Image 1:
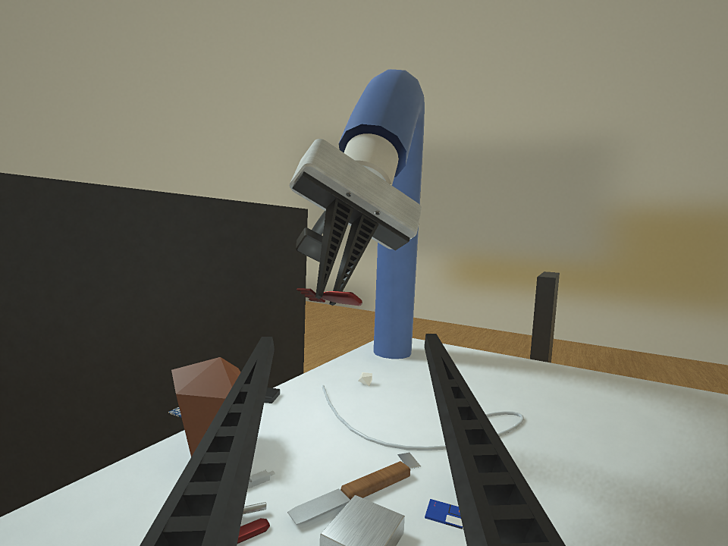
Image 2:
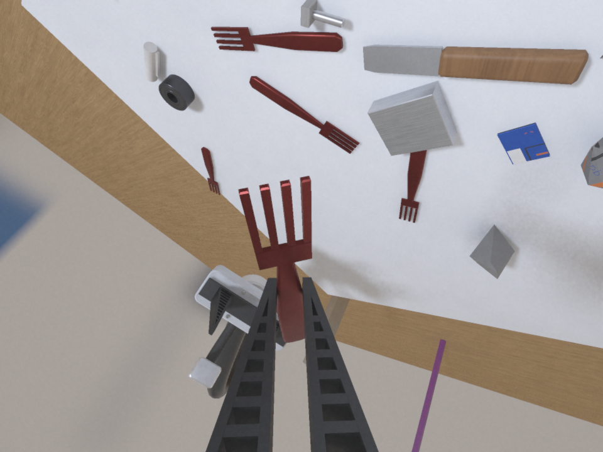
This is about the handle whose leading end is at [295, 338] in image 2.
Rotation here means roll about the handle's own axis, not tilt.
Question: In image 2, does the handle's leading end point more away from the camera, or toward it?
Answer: Away

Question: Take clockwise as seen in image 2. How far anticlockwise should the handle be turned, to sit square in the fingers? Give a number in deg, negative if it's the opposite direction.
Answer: -11.7

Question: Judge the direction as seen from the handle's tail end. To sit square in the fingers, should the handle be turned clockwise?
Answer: Yes

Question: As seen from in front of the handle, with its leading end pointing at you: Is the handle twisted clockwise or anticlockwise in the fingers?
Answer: Clockwise

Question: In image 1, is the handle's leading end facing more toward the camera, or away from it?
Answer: Toward

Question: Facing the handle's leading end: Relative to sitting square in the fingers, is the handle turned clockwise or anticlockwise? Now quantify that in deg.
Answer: 11.7 deg clockwise
